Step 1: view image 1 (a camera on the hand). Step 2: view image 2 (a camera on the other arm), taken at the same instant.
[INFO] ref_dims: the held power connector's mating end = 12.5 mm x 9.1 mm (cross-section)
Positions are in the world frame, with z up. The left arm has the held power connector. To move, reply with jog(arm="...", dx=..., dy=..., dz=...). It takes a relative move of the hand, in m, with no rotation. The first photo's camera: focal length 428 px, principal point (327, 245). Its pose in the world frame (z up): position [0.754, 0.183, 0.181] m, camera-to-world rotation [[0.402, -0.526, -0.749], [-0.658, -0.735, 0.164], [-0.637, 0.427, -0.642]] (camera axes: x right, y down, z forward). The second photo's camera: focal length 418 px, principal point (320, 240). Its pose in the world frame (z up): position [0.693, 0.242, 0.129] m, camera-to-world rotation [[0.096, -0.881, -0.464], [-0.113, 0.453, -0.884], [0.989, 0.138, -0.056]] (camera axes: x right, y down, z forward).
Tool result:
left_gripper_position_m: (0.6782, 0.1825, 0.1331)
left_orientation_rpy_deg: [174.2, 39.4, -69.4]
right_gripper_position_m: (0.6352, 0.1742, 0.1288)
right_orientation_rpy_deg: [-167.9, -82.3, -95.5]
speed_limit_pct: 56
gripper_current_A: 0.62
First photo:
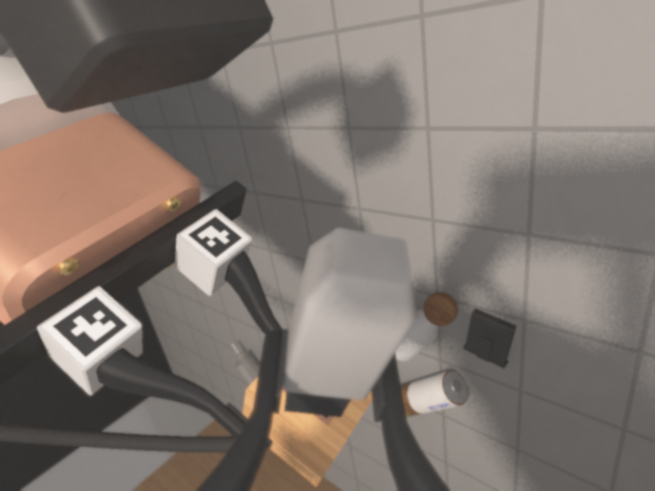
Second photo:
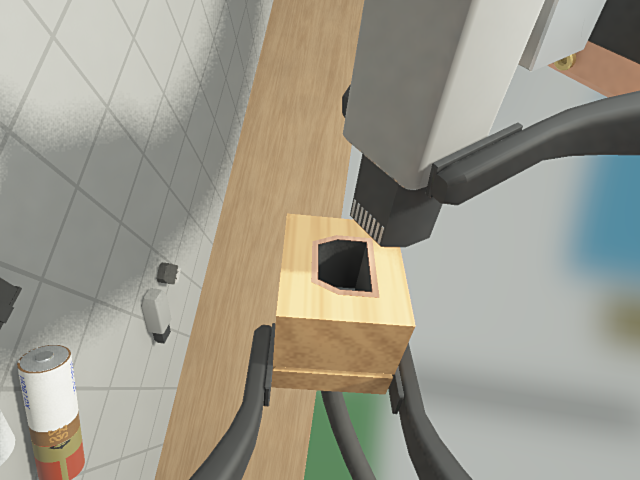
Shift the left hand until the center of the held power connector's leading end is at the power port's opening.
jog(arm="left", dx=-0.0088, dy=0.0001, dz=-0.0061)
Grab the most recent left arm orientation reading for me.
[174.2, 39.4, -69.4]
